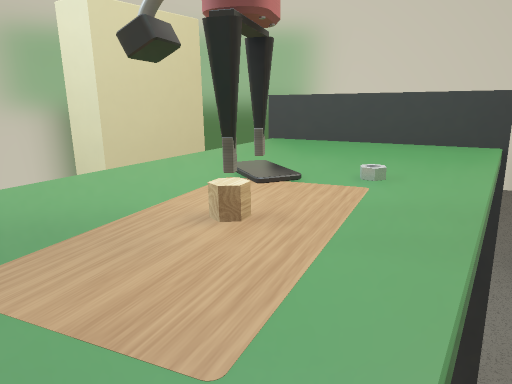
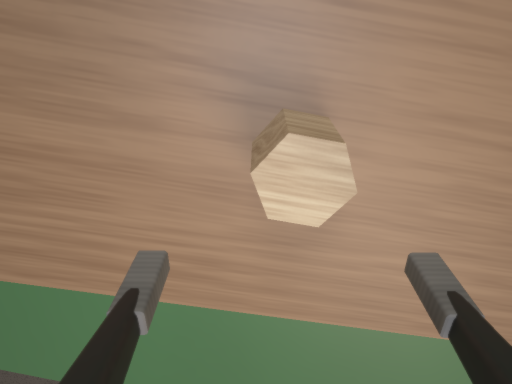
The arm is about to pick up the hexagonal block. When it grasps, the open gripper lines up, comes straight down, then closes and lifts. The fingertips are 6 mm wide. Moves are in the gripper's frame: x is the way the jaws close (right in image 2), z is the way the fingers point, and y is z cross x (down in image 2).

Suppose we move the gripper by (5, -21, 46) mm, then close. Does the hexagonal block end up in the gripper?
Yes.

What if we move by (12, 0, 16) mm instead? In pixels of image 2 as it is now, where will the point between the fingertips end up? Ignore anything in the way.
(316, 235)
